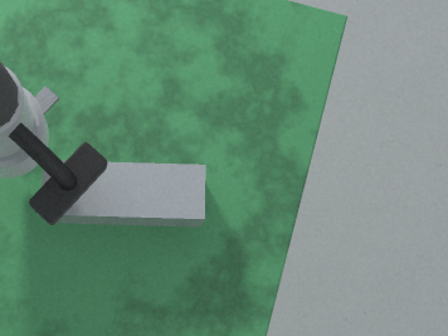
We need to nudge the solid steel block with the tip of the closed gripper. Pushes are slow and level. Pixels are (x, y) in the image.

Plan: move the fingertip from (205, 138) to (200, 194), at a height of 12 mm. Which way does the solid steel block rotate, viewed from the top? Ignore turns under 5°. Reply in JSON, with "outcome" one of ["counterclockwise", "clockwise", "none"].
{"outcome": "clockwise"}
